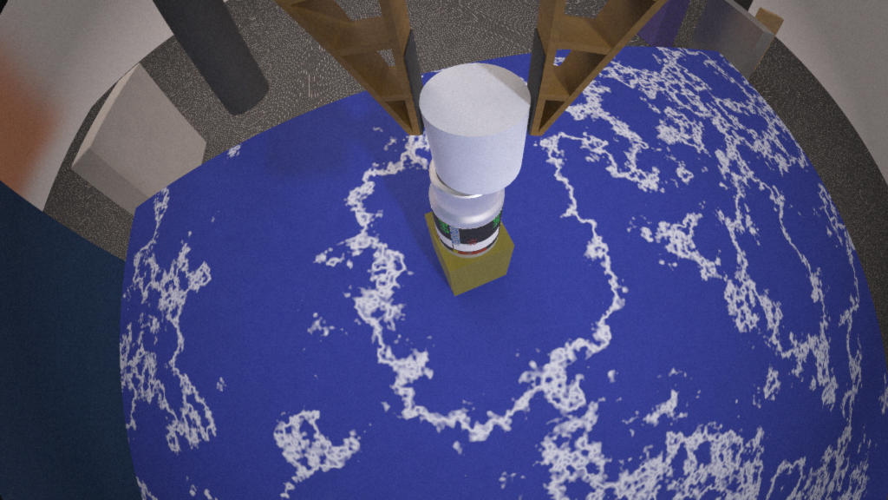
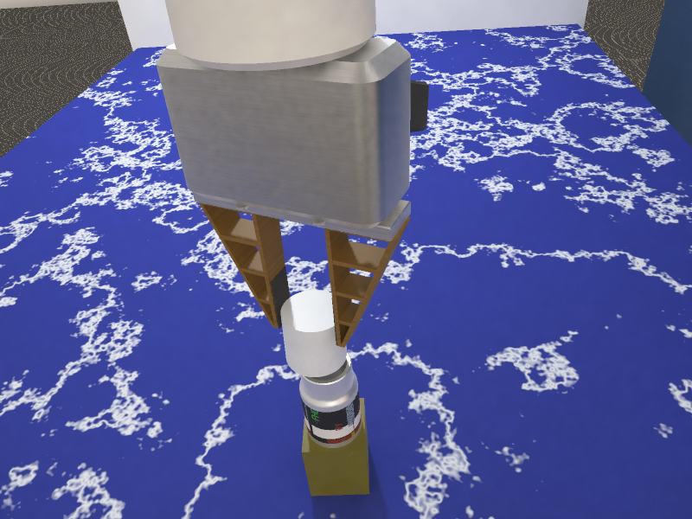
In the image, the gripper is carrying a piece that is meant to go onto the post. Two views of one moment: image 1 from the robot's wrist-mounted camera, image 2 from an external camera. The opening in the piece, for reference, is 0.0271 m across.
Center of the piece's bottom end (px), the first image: [477, 157]
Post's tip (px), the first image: [465, 166]
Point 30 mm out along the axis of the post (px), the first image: [462, 102]
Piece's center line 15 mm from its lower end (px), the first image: [476, 129]
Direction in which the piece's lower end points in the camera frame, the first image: [0.10, 0.32, 0.94]
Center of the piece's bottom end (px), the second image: [316, 354]
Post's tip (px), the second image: [325, 363]
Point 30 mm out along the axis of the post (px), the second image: [319, 320]
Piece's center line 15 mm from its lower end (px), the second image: [314, 332]
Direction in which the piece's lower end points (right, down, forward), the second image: [0.02, 0.82, 0.58]
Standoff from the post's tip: 4.8 mm
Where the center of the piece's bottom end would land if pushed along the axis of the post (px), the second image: [317, 361]
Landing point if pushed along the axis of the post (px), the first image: [477, 166]
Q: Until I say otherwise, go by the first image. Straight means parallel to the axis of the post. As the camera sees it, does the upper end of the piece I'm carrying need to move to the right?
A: Yes
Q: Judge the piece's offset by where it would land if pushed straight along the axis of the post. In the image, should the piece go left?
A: Yes
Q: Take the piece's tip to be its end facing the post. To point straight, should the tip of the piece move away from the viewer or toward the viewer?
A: toward
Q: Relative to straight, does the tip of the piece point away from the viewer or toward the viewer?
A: away
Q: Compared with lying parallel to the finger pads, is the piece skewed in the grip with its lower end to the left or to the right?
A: Right
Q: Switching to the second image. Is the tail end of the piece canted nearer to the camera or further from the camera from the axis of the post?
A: Further
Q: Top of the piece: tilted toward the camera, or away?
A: Away
